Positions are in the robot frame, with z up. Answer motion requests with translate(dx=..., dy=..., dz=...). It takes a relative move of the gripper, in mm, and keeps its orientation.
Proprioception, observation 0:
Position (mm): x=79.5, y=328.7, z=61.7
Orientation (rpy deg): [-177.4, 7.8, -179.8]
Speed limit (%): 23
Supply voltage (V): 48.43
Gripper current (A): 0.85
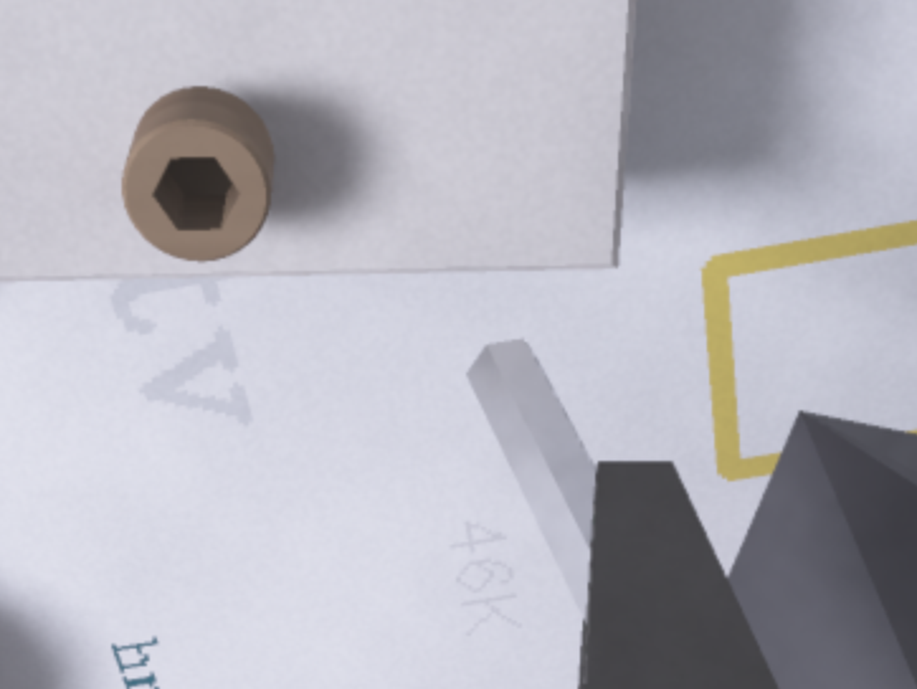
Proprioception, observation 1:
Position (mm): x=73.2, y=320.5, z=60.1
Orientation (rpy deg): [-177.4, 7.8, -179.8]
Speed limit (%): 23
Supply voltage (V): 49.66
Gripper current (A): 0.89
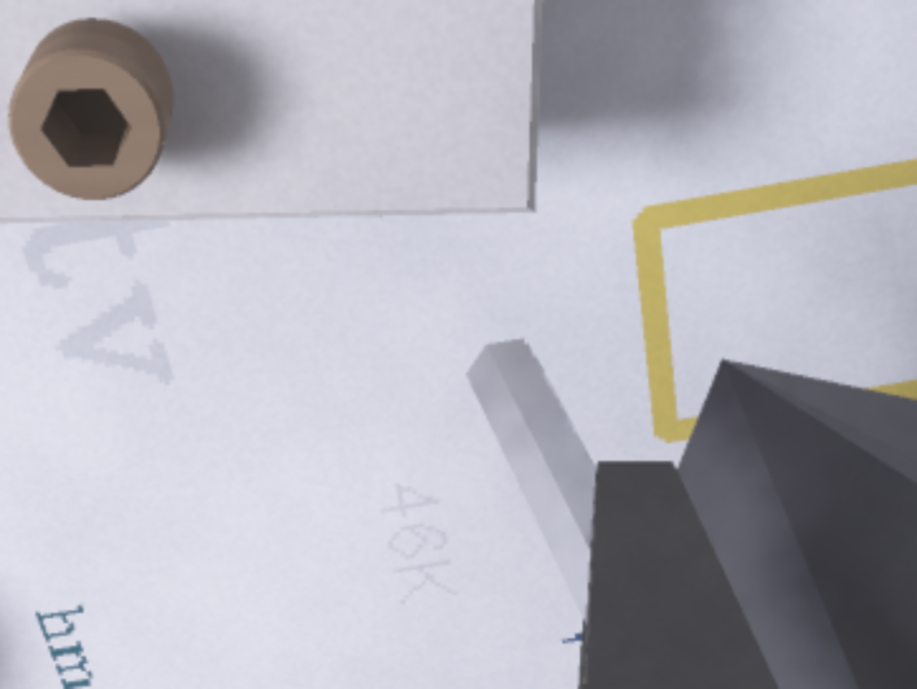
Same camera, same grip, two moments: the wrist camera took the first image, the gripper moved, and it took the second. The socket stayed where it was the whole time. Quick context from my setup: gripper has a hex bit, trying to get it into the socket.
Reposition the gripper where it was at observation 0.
translate(dx=6.3, dy=8.2, dz=1.6)
